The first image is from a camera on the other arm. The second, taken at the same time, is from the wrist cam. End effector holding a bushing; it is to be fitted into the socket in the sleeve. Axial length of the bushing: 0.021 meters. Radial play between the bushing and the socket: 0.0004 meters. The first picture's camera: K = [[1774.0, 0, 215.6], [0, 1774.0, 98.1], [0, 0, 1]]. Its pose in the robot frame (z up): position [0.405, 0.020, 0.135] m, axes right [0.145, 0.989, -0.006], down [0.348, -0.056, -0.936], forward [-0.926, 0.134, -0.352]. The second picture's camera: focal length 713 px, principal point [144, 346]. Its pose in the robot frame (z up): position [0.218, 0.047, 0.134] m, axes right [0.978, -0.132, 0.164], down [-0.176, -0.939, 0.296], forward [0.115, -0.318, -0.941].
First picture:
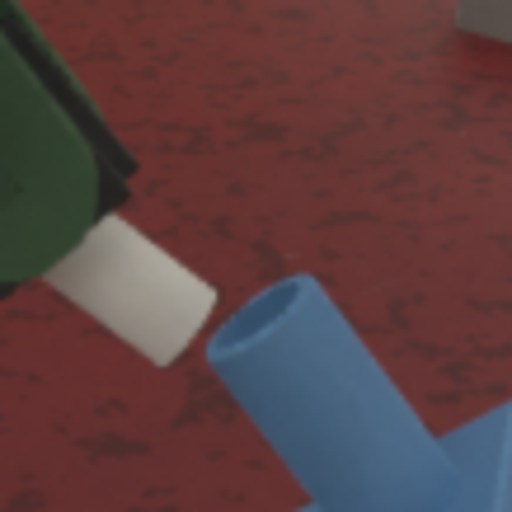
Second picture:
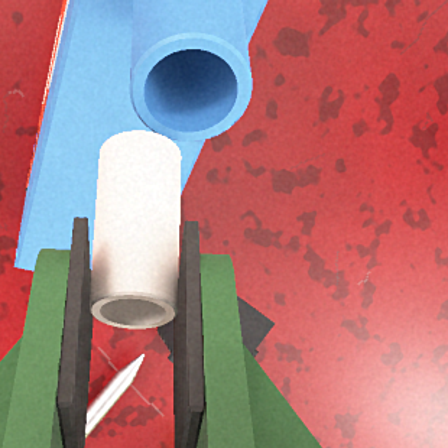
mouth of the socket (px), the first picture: [257, 315]
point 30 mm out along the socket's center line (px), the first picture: [89, 91]
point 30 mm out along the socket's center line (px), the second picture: [198, 283]
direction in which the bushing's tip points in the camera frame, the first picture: [0.79, 0.61, 0.09]
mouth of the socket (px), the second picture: [190, 92]
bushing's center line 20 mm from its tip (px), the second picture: [133, 302]

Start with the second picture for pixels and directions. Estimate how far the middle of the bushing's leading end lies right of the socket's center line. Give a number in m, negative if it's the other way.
-0.0061

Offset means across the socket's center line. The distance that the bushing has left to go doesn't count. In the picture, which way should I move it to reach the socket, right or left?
right
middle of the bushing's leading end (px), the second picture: [140, 156]
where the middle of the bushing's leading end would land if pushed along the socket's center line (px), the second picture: [140, 149]
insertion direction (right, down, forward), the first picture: [0.59, 0.79, 0.15]
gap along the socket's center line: 0.0015 m
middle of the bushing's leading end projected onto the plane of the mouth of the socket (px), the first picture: [196, 340]

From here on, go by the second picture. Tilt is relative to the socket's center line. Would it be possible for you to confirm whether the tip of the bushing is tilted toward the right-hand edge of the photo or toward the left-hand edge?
It is tilted toward the right-hand edge.

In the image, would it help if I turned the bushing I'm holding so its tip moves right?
No
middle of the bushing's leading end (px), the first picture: [188, 329]
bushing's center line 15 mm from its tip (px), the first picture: [80, 247]

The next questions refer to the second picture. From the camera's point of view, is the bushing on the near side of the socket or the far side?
The far side.

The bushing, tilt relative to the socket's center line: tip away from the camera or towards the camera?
towards
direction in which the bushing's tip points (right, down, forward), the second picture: [0.04, -0.93, 0.36]
